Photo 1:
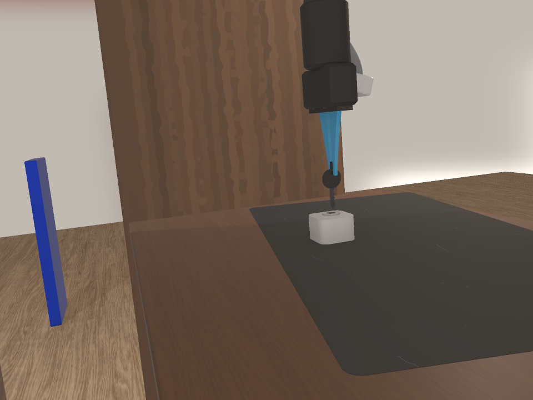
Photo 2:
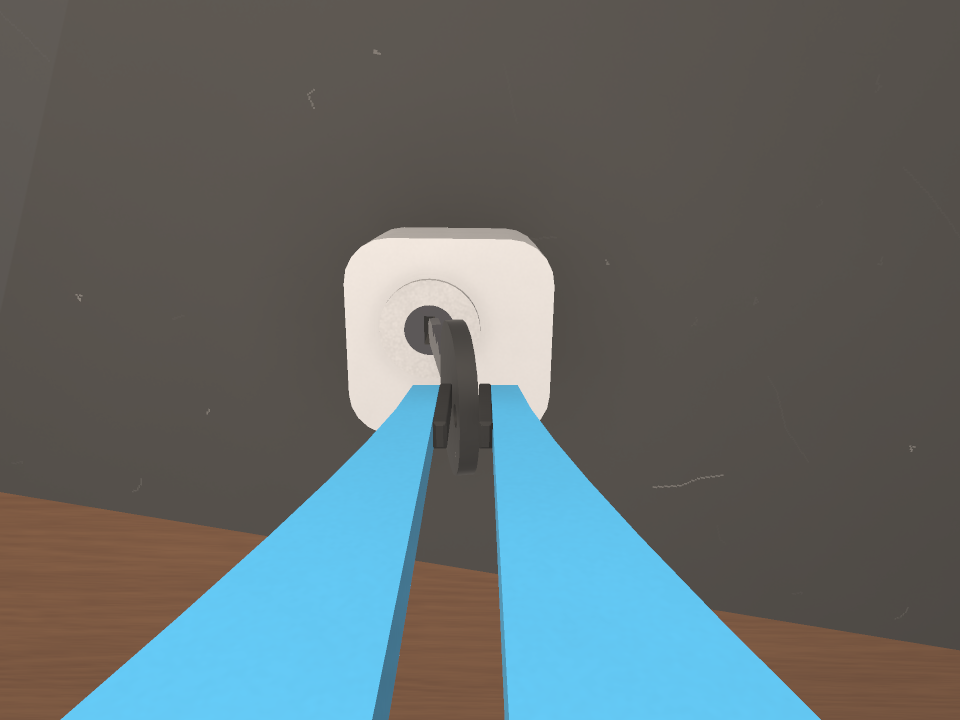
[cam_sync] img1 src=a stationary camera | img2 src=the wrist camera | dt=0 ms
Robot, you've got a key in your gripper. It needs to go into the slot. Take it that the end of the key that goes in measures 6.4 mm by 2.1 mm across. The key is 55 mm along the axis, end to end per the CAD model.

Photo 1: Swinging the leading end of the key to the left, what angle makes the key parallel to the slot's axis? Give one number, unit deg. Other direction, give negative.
-0.9
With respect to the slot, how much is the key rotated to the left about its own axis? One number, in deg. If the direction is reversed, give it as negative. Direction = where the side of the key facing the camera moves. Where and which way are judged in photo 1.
-0.7
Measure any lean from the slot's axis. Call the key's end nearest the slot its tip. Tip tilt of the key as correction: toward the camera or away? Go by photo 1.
As correction, the tip should be tilted 10.5° toward the camera.
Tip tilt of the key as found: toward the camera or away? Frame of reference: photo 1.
As found, the tip is tilted 10.5° away from the camera.
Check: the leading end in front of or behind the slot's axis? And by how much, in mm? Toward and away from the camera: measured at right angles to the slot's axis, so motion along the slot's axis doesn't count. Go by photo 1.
0.1 mm in front
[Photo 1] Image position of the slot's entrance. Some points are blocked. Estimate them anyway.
(331, 212)
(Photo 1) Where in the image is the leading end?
(332, 208)
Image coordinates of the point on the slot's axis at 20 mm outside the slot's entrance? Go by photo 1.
(330, 198)
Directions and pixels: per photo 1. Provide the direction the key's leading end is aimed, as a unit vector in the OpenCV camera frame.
[0.08, 0.94, 0.34]
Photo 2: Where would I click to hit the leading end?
(432, 326)
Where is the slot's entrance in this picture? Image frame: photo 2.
(429, 330)
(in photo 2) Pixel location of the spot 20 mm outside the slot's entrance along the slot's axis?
(422, 352)
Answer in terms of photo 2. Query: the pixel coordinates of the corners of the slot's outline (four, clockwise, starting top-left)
(424, 316), (434, 316), (435, 344), (424, 344)
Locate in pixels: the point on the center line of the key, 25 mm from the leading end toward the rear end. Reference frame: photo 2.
(445, 363)
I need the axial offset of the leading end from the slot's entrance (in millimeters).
6.3
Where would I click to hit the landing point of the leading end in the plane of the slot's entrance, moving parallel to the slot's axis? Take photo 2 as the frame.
(434, 321)
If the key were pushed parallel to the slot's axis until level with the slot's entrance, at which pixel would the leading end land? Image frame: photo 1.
(333, 212)
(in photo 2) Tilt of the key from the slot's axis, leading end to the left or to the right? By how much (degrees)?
9.9° left
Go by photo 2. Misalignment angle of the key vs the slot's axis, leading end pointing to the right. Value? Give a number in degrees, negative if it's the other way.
-9.9
